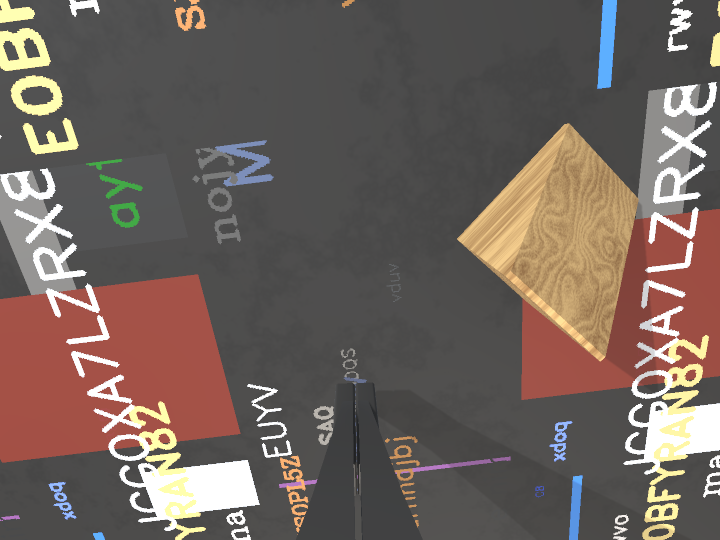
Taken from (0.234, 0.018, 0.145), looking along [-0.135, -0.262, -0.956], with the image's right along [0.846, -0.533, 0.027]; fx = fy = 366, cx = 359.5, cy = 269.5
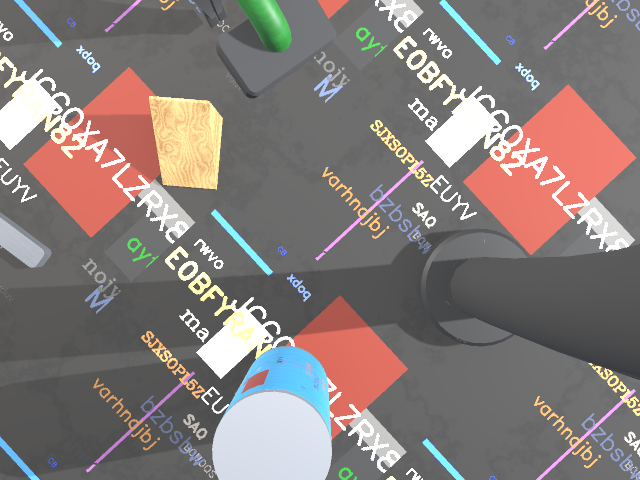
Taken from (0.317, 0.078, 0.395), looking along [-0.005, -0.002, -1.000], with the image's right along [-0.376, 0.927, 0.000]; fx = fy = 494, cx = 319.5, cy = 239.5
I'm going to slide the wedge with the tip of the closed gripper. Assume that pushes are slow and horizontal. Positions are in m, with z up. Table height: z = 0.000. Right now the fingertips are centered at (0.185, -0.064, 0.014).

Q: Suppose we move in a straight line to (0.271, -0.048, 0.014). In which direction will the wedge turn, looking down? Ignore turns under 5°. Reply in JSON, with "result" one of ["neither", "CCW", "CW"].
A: {"result": "neither"}
